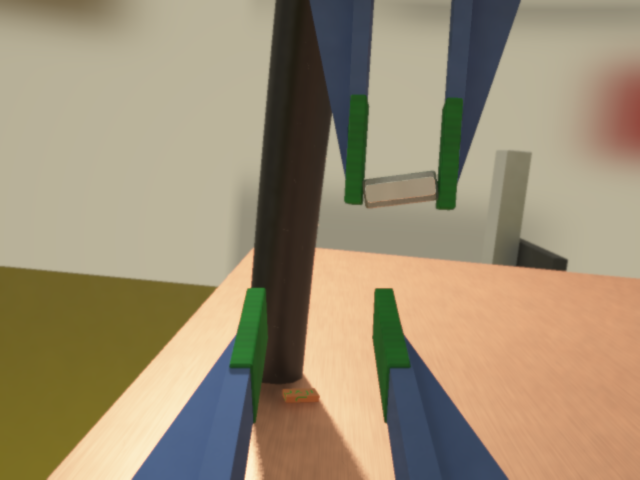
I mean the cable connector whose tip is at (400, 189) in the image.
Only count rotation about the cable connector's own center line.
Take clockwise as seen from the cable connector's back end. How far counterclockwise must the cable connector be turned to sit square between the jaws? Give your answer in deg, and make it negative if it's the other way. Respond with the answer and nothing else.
10.4
